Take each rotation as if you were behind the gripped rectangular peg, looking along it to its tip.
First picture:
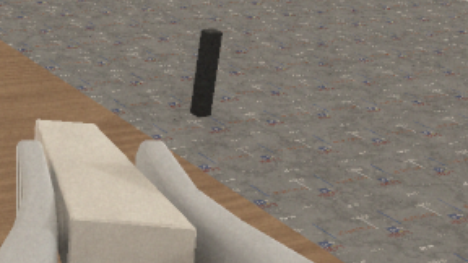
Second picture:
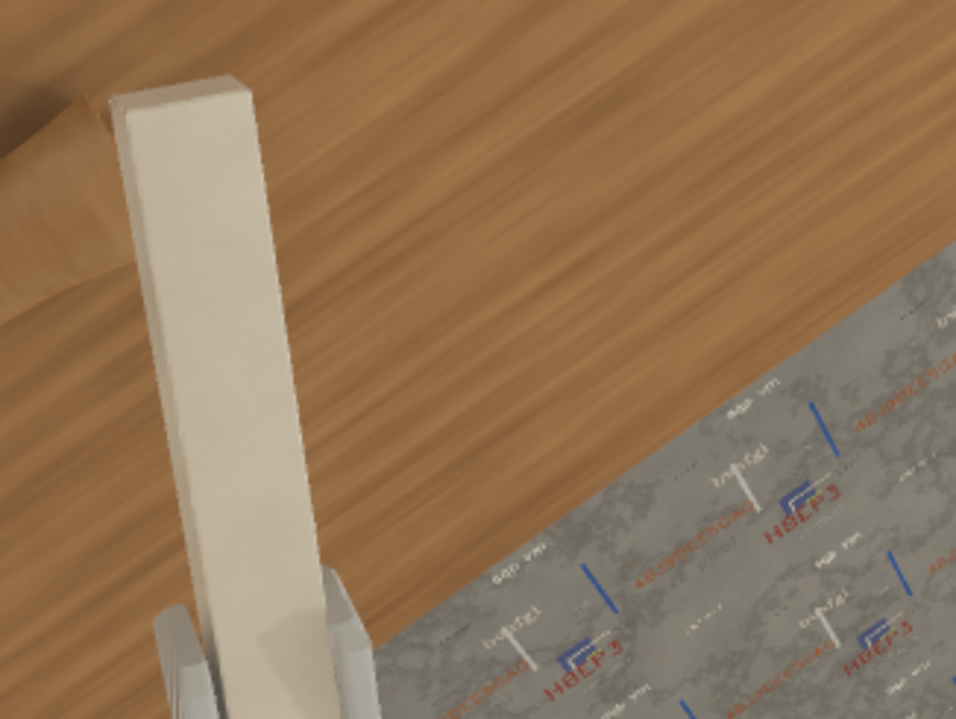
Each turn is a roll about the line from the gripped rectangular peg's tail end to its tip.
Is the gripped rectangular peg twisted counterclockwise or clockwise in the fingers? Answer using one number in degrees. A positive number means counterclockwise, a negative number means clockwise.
-4
